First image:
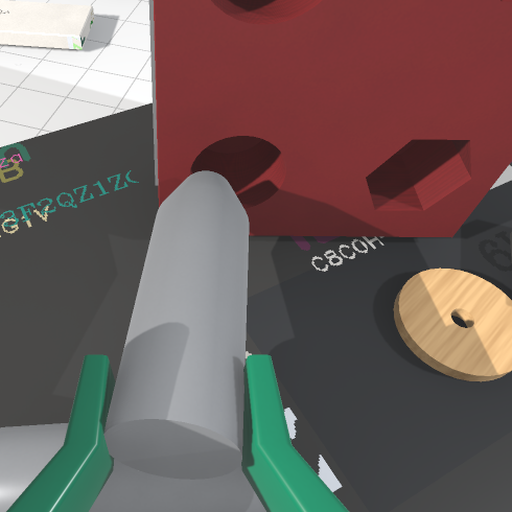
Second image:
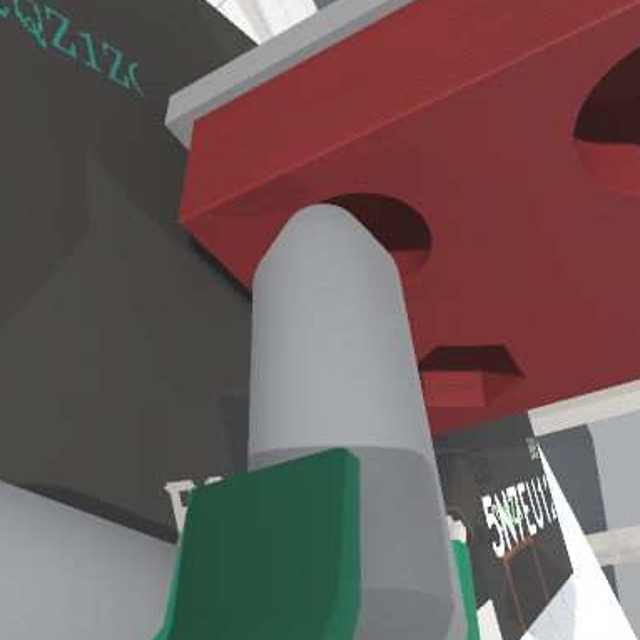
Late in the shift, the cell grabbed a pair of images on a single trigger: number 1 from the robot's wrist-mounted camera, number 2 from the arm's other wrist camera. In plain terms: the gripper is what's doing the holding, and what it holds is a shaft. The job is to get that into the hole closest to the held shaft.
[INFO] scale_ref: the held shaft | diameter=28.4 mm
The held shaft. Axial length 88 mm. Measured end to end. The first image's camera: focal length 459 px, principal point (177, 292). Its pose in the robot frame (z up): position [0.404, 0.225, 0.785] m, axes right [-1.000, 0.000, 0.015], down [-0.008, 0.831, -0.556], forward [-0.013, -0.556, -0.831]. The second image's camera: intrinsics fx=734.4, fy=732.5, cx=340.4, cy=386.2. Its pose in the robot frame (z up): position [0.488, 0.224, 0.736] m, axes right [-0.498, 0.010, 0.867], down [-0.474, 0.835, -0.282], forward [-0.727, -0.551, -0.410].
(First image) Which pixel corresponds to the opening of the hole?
(237, 176)

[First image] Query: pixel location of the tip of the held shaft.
(206, 192)

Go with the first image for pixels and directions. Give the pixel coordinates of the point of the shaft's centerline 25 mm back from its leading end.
(199, 243)

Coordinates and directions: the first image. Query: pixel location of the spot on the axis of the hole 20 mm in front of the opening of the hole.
(242, 221)

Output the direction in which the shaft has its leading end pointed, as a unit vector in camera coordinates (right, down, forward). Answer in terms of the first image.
[0.12, -0.74, 0.66]

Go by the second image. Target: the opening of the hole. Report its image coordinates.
(360, 247)

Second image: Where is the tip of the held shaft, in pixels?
(322, 238)

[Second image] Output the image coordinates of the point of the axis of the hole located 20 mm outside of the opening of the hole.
(363, 318)

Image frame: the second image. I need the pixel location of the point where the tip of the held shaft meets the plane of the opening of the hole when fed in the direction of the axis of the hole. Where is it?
(322, 224)

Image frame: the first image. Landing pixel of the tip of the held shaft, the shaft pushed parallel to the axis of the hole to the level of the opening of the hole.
(206, 184)

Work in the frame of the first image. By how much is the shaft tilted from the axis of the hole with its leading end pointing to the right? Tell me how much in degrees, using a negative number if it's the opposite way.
6

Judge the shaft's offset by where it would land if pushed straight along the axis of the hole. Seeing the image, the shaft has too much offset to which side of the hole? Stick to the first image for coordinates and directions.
The left

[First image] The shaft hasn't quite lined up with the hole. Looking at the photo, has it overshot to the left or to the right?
It has overshot to the left.

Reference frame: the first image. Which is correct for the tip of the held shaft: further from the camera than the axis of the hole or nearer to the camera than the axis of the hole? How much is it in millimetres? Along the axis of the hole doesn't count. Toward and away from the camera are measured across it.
further, 2.2 mm

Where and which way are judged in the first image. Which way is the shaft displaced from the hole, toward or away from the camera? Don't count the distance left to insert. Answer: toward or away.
away

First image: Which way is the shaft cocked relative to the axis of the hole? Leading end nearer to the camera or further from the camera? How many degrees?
further, 9°
